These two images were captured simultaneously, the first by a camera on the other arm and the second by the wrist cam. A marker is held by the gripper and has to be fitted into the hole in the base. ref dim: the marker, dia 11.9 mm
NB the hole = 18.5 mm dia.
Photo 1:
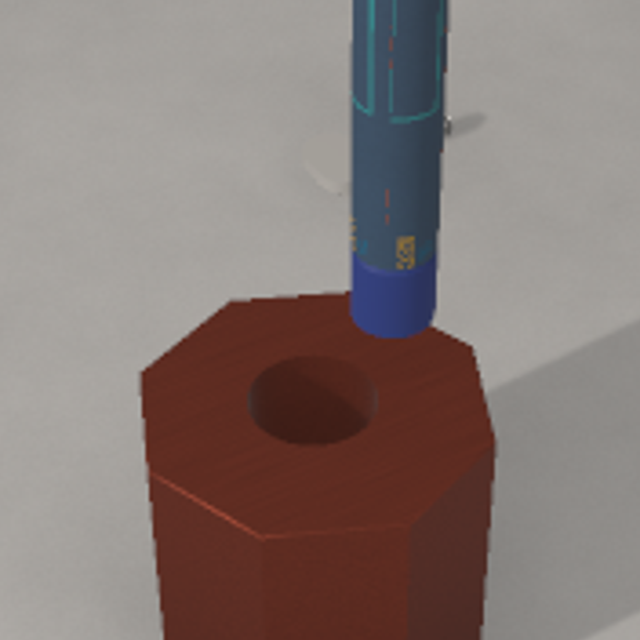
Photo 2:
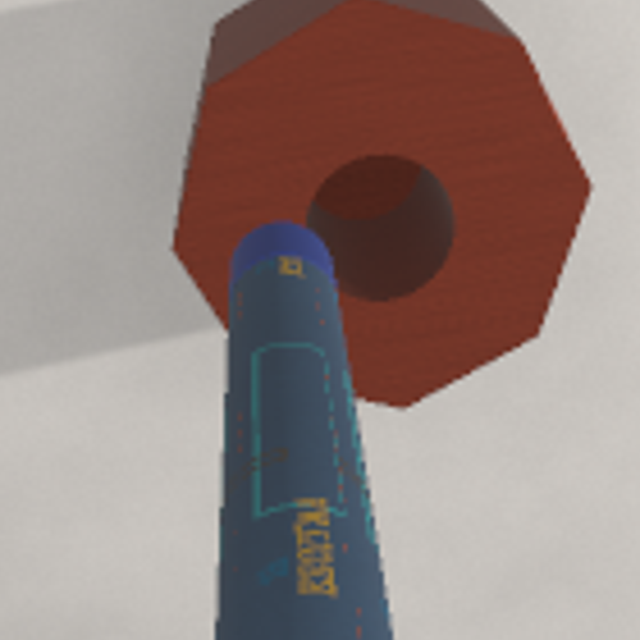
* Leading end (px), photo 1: (392, 315)
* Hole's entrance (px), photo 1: (312, 399)
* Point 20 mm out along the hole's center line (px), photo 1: (311, 291)
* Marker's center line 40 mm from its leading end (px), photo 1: (398, 73)
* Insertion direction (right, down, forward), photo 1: [-0.02, 0.68, 0.73]
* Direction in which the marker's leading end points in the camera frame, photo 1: [-0.02, 0.69, 0.73]
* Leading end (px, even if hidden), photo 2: (281, 269)
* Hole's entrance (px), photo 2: (380, 229)
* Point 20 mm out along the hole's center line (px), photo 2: (396, 285)
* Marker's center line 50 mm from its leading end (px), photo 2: (293, 467)
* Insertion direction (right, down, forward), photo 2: [-0.05, -0.50, 0.87]
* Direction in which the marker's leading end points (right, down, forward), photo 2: [-0.05, -0.50, 0.87]
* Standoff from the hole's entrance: 11 mm
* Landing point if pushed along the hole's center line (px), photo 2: (279, 240)
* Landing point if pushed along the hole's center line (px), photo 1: (391, 372)

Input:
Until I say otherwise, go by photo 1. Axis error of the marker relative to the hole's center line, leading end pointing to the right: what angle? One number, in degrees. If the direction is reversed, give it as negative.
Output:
0

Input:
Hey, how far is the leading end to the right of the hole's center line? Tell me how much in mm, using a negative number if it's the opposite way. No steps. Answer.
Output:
11

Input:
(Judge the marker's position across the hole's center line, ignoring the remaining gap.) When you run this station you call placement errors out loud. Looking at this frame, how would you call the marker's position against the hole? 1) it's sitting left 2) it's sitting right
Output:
2
